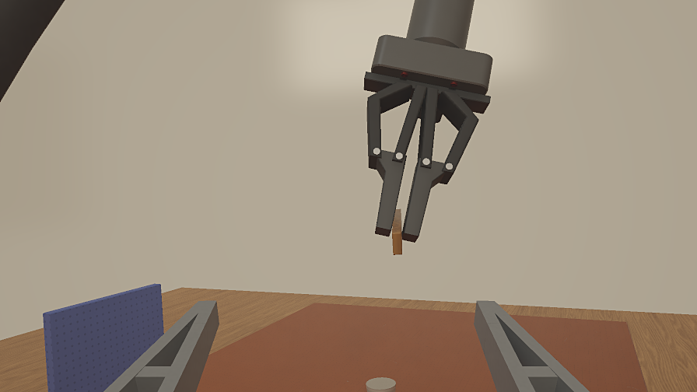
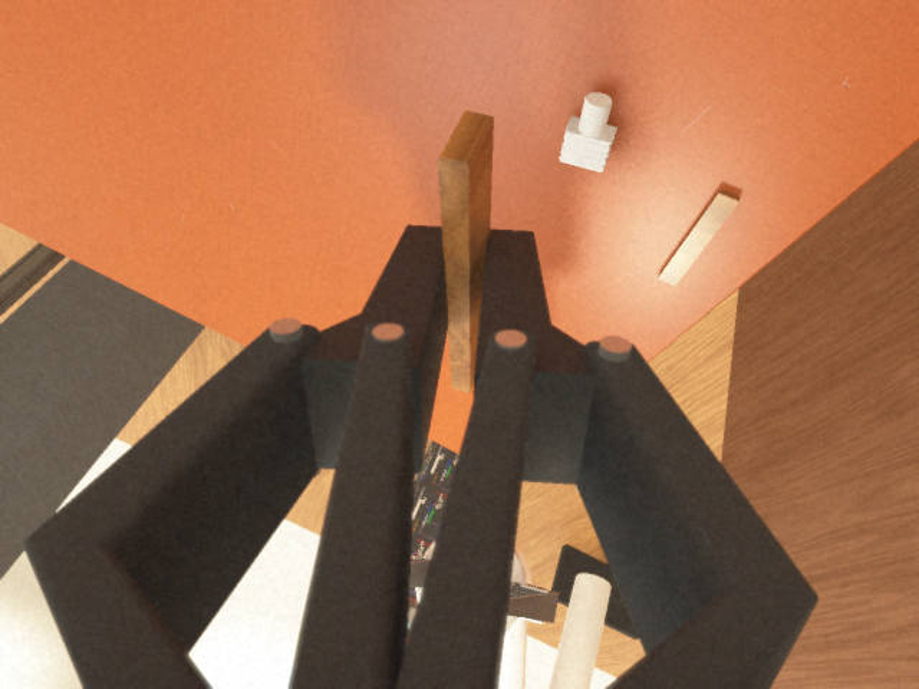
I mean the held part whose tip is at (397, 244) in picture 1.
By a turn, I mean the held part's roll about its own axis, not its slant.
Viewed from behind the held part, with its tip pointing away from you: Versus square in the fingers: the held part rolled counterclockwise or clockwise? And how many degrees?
Clockwise, 15 deg

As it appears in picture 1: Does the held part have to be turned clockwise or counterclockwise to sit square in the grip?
Clockwise

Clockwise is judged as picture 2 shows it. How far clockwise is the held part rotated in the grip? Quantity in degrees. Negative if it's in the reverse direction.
15
